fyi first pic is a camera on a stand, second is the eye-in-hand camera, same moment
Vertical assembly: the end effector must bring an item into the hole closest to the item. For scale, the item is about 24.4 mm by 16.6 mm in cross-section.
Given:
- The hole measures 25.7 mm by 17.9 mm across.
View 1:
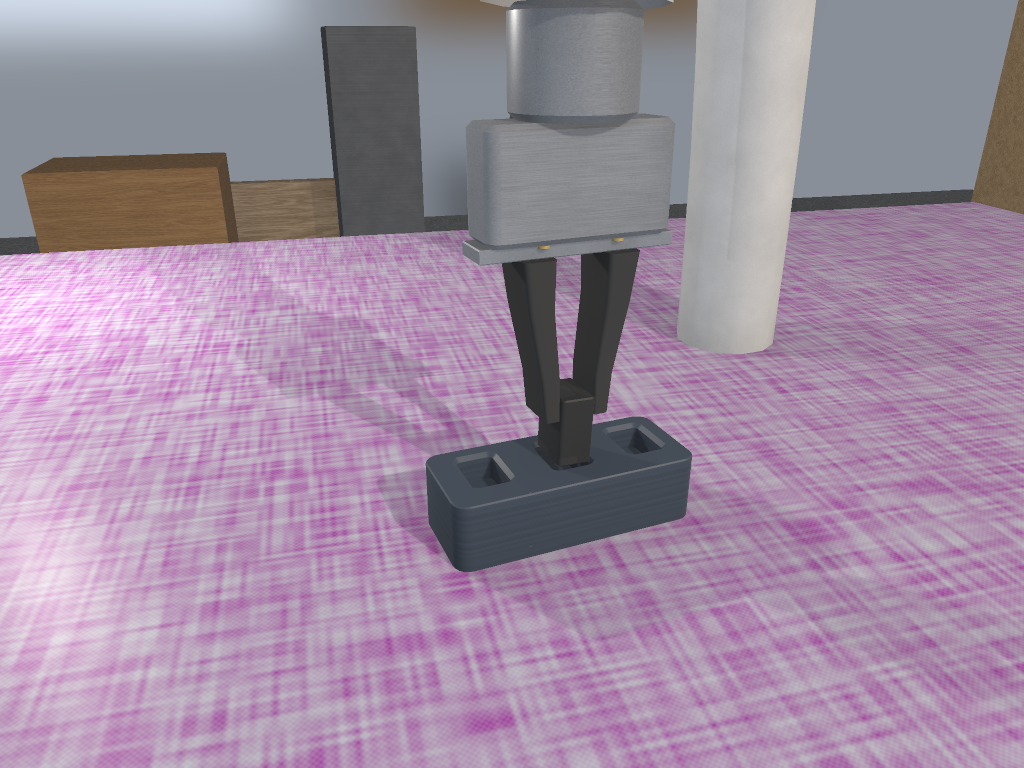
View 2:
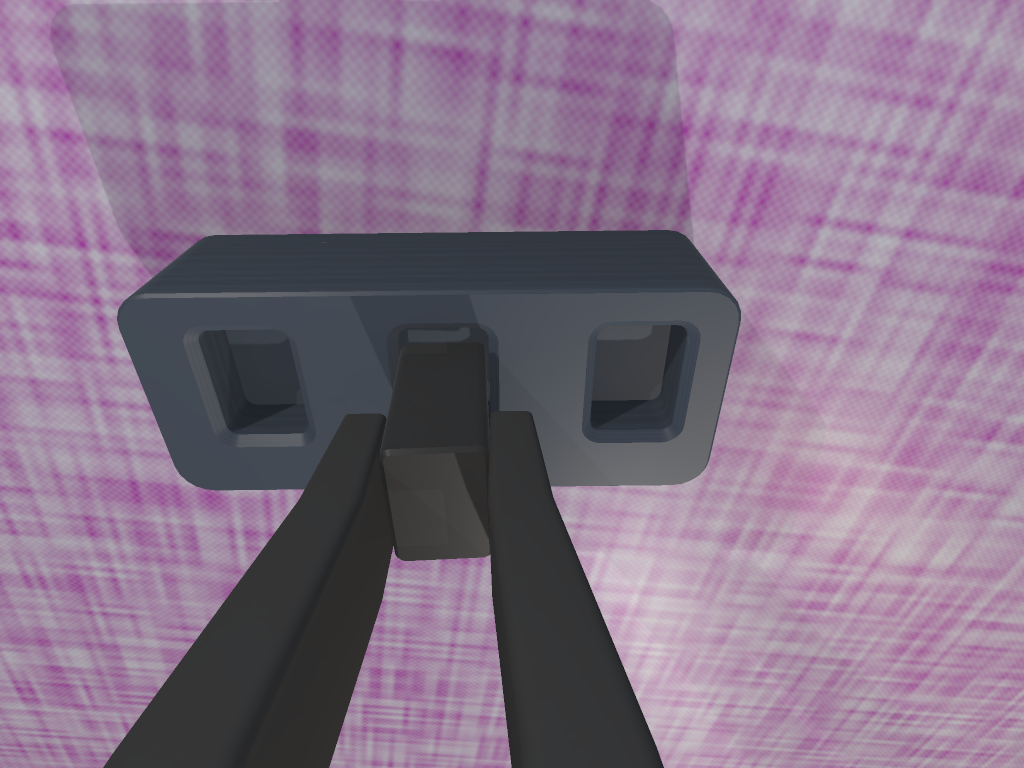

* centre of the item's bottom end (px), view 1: [562, 452]
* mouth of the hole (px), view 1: [561, 452]
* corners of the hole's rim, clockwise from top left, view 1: [532, 444], [566, 437], [591, 461], [556, 469]
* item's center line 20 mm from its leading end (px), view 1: [565, 414]
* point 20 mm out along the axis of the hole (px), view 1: [562, 414]
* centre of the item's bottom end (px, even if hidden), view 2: [447, 393]
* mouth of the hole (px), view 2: [445, 388]
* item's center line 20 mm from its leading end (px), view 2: [443, 457]
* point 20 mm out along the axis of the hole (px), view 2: [436, 451]
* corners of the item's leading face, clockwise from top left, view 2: [403, 346], [482, 343], [486, 436], [415, 439]
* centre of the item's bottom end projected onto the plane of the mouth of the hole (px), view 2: [447, 392]
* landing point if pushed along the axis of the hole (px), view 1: [562, 453]
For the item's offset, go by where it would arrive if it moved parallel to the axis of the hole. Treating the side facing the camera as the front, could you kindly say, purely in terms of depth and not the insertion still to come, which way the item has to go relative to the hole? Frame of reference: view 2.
Toward the front
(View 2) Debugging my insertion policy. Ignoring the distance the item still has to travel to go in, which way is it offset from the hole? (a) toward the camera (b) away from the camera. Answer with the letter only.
b
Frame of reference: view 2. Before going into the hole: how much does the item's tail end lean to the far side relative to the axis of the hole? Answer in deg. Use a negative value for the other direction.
0
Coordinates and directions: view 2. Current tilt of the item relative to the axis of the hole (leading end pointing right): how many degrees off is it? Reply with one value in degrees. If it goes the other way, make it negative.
-2
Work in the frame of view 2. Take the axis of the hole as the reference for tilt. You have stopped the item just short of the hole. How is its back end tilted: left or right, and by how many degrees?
Right, 2°
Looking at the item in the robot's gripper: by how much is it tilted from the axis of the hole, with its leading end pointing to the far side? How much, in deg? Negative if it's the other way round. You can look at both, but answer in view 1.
-1
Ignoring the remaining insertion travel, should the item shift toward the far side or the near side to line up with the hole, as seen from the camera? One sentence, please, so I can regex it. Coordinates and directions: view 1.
It should shift toward the far side.
